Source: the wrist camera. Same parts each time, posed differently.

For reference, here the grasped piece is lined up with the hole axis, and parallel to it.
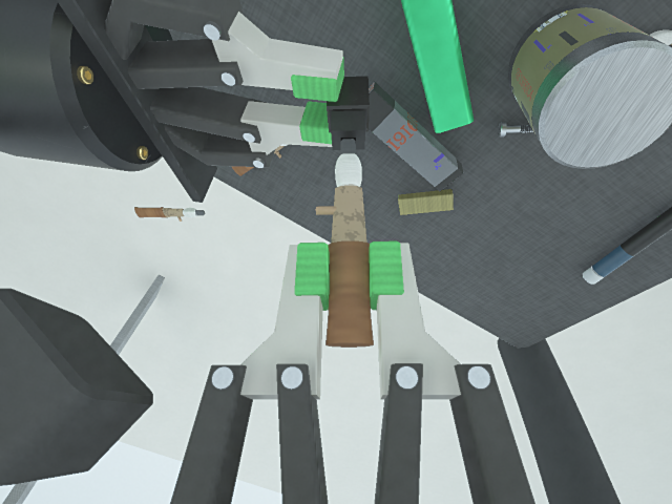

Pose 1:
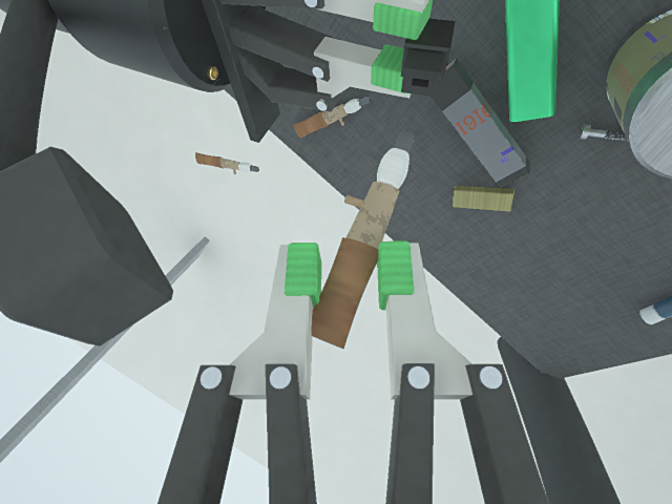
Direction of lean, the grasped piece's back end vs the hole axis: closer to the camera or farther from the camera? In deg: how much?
Farther, 10 degrees
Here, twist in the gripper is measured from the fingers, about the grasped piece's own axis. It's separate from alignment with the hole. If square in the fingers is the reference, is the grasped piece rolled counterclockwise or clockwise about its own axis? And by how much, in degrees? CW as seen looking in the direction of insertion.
Counterclockwise, 3 degrees
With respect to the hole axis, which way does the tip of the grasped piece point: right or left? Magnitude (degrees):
Right, 9 degrees
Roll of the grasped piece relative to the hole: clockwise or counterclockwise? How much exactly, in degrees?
0 degrees
